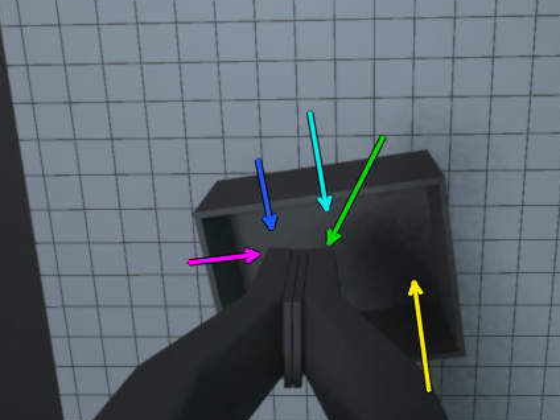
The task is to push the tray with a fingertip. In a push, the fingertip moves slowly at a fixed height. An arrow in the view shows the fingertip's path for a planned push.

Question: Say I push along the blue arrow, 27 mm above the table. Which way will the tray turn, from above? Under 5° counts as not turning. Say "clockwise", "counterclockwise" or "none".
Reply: counterclockwise
